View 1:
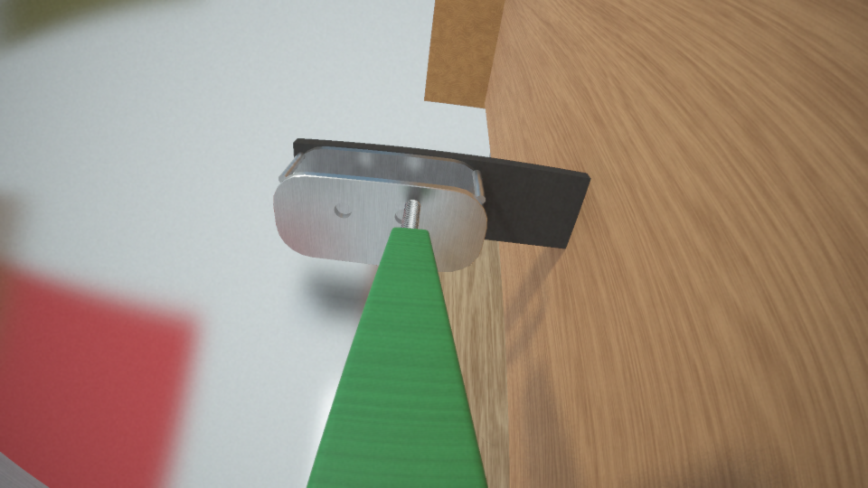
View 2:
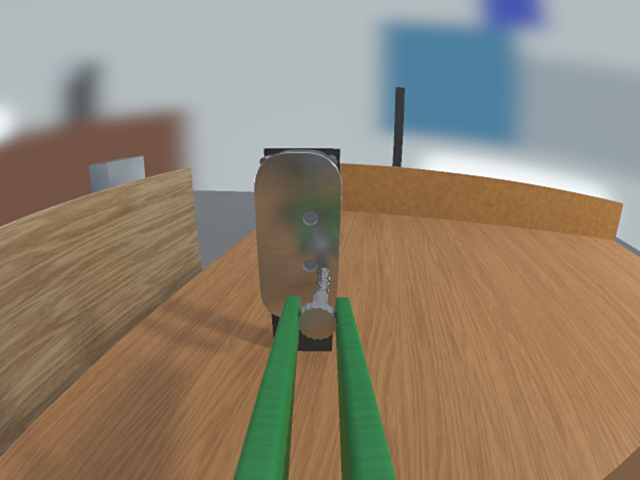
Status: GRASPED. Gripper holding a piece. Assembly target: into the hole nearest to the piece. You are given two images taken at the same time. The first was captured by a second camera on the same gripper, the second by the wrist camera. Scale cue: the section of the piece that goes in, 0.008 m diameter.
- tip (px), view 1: (412, 205)
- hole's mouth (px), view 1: (403, 217)
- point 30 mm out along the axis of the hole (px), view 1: (397, 253)
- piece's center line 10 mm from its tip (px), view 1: (410, 218)
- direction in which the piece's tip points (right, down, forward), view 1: [0.04, -0.64, 0.77]
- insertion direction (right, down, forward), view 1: [0.03, -0.59, 0.81]
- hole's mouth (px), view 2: (310, 265)
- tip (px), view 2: (323, 273)
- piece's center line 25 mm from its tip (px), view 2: (320, 293)
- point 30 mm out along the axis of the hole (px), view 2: (308, 289)
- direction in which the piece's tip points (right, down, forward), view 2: [0.07, -0.35, 0.94]
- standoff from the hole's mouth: 2 mm
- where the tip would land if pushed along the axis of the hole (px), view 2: (323, 271)
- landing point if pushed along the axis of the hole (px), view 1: (413, 203)
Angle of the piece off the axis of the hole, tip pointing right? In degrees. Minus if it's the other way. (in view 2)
4
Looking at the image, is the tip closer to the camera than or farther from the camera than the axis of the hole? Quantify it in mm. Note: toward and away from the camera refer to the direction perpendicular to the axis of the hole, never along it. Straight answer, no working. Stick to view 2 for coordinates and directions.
4 mm farther
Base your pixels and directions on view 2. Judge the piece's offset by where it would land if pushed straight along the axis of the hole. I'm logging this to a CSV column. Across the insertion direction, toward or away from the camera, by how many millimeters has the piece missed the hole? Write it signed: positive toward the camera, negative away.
-4
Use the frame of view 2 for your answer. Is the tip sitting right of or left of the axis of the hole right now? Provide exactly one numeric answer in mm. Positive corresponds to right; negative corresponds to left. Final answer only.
9
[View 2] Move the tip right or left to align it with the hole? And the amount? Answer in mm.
9 mm left
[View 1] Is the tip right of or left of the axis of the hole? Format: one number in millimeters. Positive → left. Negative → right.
-3
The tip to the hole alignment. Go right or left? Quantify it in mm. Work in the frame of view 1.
3 mm left
